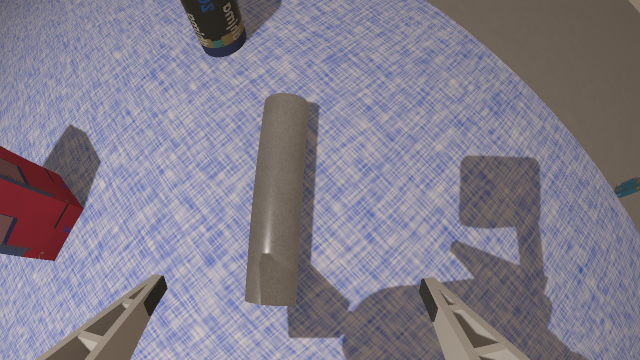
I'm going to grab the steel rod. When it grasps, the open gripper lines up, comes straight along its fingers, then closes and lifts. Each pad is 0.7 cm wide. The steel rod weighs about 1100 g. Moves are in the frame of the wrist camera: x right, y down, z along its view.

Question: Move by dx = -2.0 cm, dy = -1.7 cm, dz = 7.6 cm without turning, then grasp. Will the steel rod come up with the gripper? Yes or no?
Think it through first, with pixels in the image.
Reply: Open fingertips: [191, 217] and [349, 218]
Their height above the table: 4.5 cm
Way in: clear.
Between the pads: nothing. They close 1.0 cm short of it.
Answer: No
